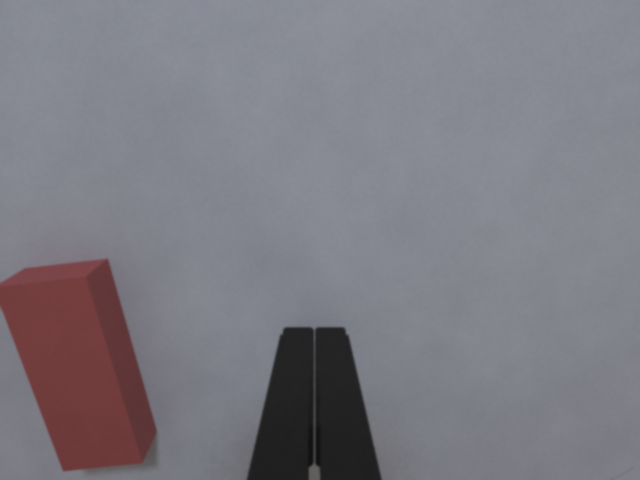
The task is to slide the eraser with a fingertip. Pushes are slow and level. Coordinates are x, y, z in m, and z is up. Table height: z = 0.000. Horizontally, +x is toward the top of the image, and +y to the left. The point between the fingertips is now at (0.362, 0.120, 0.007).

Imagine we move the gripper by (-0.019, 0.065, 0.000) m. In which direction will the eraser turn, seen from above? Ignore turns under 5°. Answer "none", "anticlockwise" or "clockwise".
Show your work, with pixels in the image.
The push goes from (314, 344) to (57, 413).
In the image, it goes mostly left.
The center of mass is at (84, 367).
The push's line passes below the center of mass.
Pushing left, below the center of mass, turns it clockwise.
Answer: clockwise

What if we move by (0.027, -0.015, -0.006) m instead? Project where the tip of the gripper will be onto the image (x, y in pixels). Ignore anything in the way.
(376, 230)
